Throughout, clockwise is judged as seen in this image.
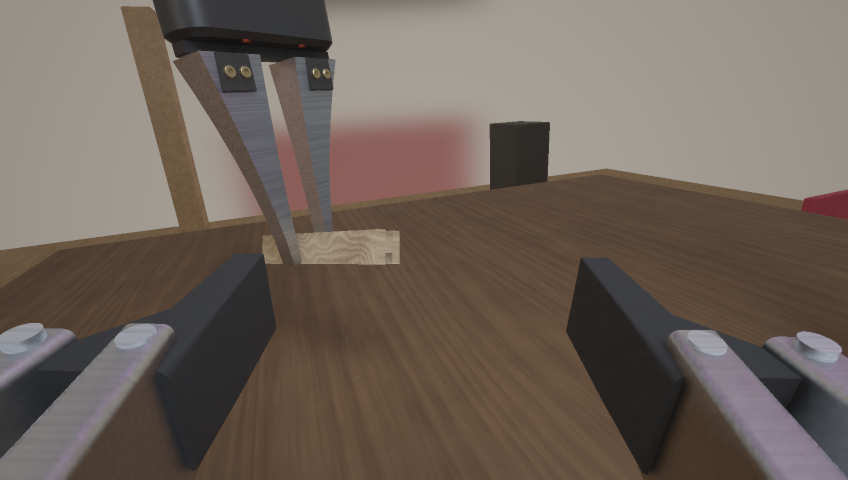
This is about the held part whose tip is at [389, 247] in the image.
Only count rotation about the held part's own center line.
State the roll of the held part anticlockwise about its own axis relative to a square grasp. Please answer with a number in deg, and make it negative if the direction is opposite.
-21

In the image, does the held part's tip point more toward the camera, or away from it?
Toward

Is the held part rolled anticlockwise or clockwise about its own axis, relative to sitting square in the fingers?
Clockwise
